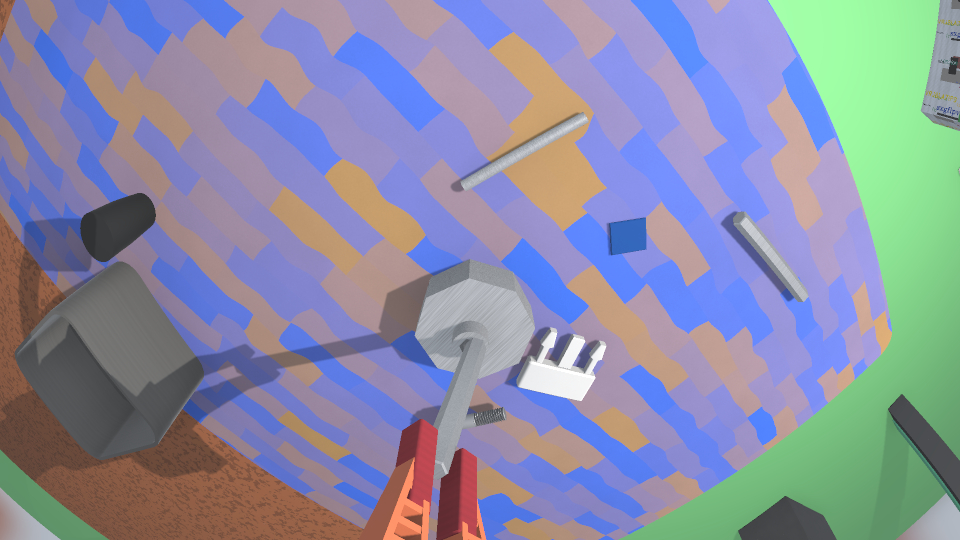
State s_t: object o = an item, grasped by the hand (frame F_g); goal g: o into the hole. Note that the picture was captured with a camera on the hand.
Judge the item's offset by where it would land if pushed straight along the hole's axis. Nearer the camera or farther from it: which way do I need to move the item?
Farther from it.

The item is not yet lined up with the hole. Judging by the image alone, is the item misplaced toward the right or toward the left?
Toward the right

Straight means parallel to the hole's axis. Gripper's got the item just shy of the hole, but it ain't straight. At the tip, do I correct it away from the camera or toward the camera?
Toward

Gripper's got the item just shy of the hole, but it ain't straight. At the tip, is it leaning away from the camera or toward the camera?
Away

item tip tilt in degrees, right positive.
9

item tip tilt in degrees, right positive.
9
